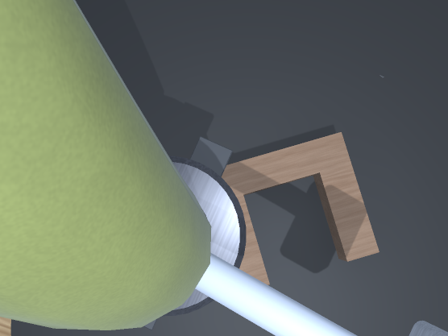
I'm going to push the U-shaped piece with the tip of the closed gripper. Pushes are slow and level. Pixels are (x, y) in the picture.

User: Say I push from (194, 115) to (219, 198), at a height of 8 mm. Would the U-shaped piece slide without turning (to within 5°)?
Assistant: No

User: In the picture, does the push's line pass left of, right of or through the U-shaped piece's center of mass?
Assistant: Left of it
